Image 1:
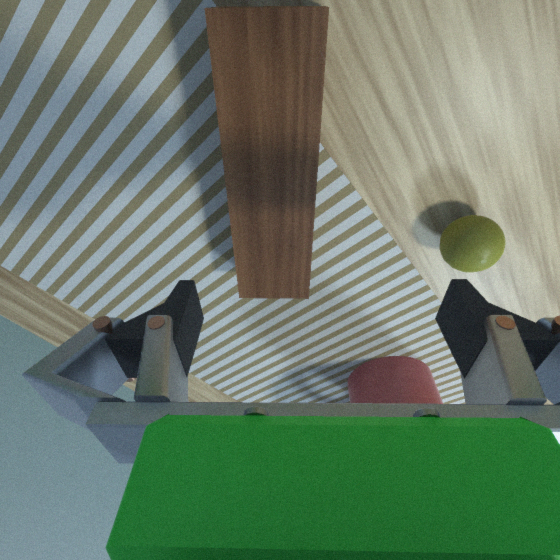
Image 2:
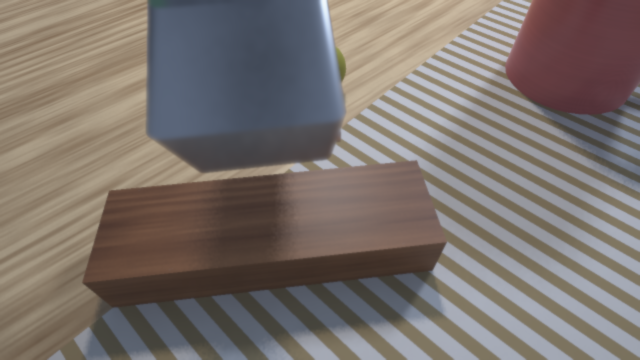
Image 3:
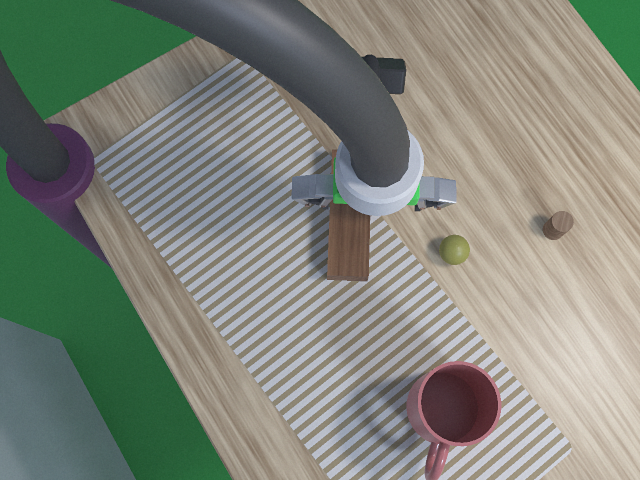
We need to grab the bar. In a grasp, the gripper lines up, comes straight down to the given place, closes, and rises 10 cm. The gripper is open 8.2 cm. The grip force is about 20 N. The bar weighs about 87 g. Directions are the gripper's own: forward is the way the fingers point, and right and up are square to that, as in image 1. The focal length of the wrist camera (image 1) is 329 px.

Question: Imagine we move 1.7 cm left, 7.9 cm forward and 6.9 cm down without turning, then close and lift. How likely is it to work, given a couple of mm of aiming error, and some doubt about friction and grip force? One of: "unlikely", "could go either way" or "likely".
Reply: could go either way

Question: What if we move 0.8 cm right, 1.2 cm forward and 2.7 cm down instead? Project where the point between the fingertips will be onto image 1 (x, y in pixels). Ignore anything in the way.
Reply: [332, 326]

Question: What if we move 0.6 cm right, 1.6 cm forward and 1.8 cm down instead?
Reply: [329, 303]
